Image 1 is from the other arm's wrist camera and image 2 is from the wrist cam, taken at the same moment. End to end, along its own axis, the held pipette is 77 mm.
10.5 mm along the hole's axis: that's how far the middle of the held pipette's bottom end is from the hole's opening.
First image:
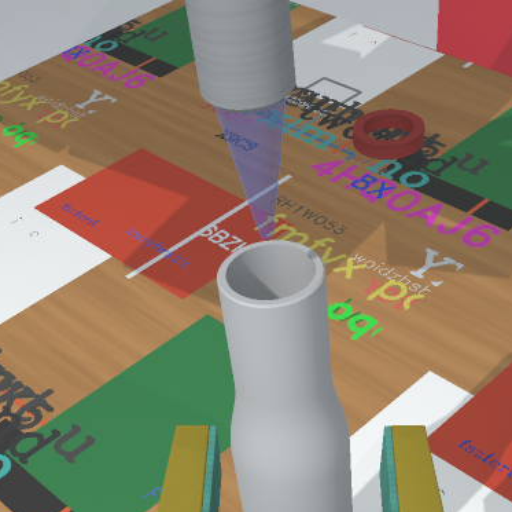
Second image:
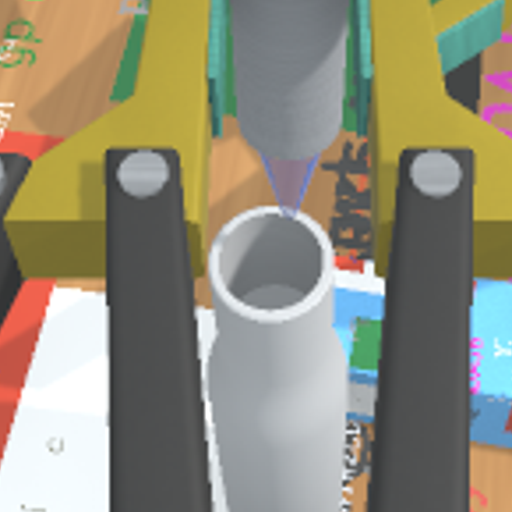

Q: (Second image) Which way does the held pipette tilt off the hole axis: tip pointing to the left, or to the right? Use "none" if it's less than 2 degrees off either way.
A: none
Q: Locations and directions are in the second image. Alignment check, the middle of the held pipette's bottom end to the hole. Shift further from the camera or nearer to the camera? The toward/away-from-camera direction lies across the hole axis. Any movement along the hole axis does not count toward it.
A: Nearer
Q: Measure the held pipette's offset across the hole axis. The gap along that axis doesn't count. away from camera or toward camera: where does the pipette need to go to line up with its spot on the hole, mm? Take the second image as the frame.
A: toward camera, 2.5 mm
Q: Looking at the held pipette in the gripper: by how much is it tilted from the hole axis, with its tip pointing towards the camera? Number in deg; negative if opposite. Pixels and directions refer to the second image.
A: 0
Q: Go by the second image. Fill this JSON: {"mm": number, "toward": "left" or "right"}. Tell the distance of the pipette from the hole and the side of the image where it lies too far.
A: {"mm": 3.2, "toward": "right"}
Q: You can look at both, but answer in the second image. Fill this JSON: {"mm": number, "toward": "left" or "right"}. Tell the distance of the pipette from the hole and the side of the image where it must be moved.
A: {"mm": 3.2, "toward": "left"}
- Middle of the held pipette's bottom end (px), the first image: [266, 235]
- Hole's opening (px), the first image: [270, 271]
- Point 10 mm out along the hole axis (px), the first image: [265, 224]
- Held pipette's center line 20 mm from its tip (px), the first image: [253, 125]
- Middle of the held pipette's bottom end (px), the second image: [289, 212]
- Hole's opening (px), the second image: [271, 260]
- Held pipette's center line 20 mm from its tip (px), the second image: [289, 140]
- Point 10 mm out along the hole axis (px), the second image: [269, 229]
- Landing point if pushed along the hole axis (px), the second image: [290, 245]
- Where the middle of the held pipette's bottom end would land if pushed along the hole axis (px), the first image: [272, 285]
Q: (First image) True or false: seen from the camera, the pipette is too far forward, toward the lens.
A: True
